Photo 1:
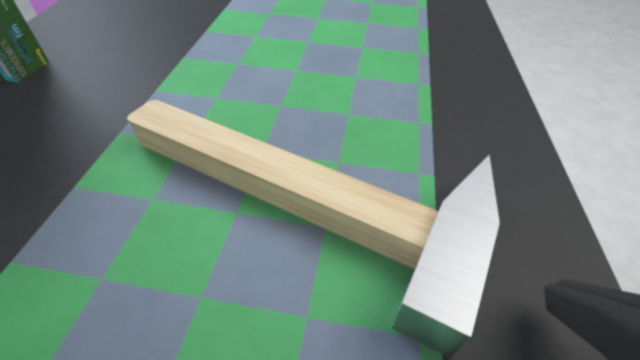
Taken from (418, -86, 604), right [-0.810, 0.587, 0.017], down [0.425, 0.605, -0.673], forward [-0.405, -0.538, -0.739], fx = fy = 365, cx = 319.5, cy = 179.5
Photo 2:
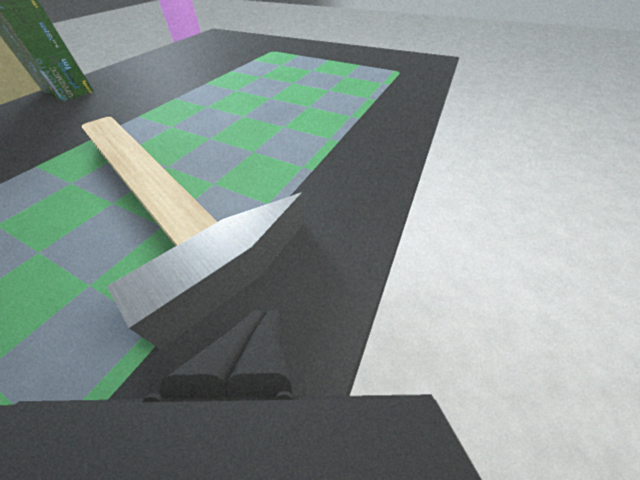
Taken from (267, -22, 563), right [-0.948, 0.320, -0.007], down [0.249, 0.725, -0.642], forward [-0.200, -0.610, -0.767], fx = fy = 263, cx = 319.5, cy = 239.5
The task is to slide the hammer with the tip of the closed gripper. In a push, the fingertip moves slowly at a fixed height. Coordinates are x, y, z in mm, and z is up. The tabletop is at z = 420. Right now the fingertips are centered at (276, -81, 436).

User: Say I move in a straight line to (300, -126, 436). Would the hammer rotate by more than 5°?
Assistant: No

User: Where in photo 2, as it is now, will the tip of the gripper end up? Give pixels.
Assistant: (212, 264)

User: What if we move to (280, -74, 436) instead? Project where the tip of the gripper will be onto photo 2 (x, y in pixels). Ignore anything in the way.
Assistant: (261, 338)

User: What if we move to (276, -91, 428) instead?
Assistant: (265, 310)

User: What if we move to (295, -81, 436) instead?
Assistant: (228, 334)

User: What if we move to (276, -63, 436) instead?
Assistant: (274, 358)

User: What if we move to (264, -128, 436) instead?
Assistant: (270, 247)

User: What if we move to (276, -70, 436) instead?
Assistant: (271, 343)

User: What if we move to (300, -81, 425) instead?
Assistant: (225, 345)
